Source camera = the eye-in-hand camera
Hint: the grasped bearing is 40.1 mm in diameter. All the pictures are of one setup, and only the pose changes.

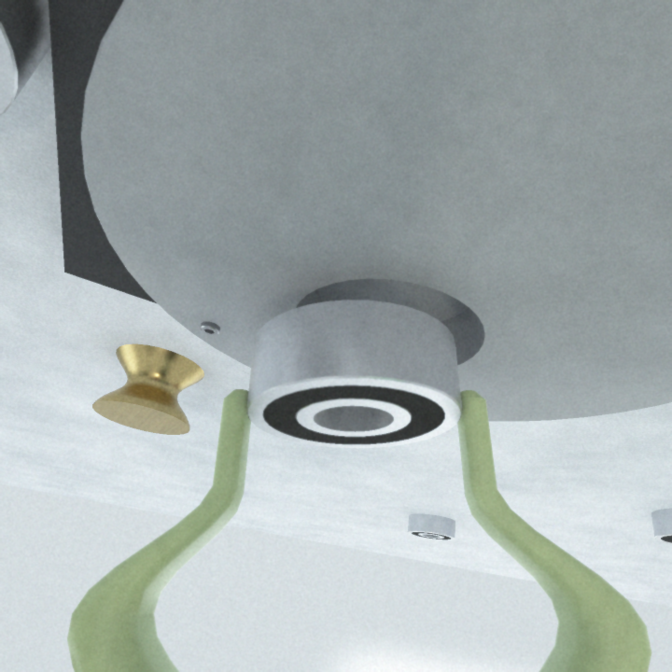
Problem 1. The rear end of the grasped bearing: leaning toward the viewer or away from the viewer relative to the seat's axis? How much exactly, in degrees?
0°
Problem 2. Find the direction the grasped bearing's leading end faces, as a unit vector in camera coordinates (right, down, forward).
[0.02, -0.89, 0.46]

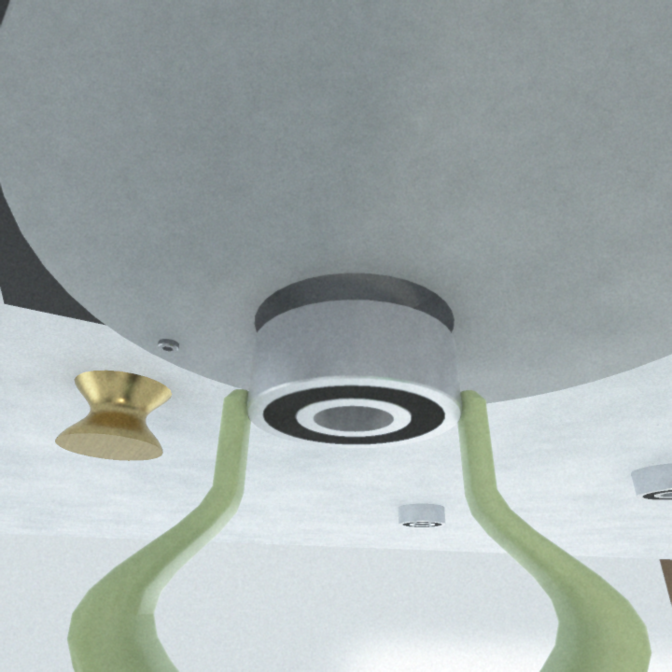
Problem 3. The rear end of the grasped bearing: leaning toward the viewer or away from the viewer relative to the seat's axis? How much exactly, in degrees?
0°
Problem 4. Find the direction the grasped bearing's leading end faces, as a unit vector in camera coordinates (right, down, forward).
[0.02, -0.89, 0.46]

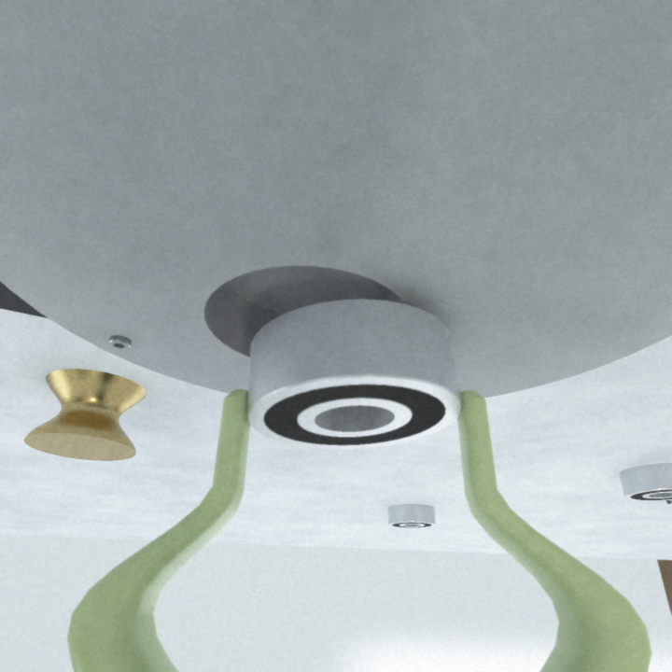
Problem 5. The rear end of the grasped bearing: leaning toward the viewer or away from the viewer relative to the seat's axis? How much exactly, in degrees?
1° toward
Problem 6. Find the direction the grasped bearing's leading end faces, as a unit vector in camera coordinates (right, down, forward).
[-0.04, -0.88, 0.47]

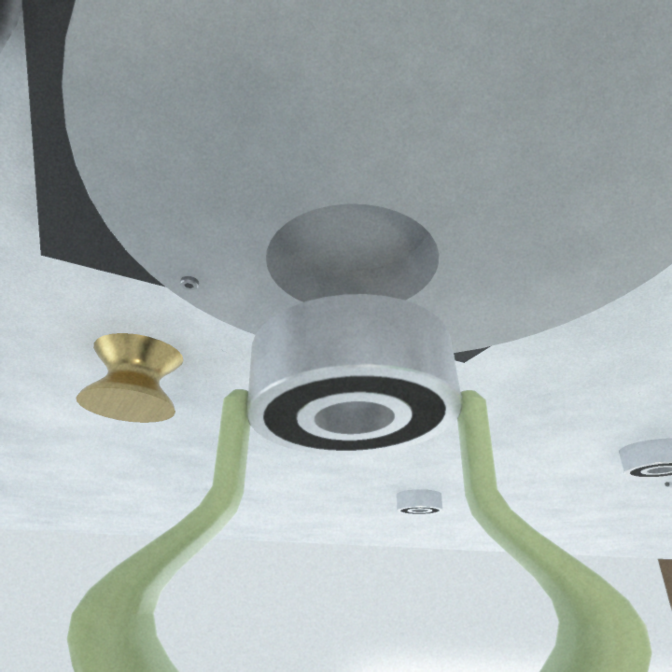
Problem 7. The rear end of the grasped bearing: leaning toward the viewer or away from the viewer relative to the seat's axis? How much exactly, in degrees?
4° toward
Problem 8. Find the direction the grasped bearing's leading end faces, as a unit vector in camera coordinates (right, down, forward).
[-0.03, -0.84, 0.54]
